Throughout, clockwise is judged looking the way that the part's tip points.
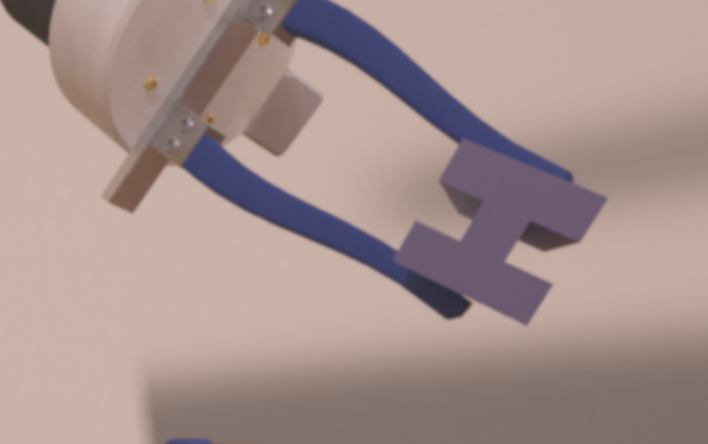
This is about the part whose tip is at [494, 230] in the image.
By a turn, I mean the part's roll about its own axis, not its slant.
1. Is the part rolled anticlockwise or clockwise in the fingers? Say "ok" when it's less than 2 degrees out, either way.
clockwise

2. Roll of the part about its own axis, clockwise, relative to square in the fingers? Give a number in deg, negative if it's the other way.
9
